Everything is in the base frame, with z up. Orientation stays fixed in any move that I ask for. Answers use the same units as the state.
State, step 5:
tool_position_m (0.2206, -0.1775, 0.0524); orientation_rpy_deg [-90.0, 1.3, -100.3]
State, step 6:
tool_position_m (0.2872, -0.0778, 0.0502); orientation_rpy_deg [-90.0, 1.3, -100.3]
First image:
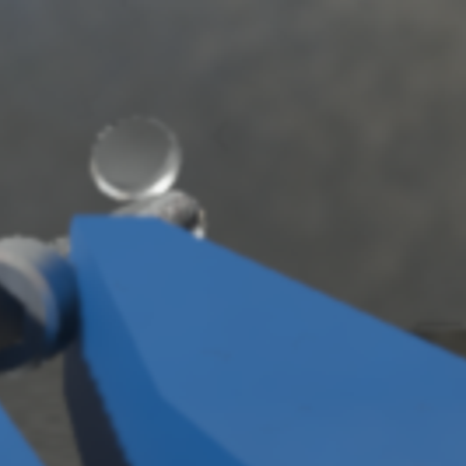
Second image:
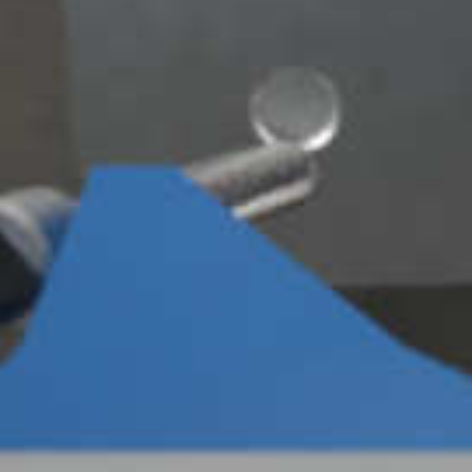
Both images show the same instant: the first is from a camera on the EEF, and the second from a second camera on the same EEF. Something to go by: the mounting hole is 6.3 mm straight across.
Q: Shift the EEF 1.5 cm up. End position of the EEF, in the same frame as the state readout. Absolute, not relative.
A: (0.2872, -0.0778, 0.0652)
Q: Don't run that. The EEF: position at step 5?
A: (0.2206, -0.1775, 0.0524)
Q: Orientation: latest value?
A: [-90.0, 1.3, -100.3]
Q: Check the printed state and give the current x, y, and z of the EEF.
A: (0.2872, -0.0778, 0.0502)
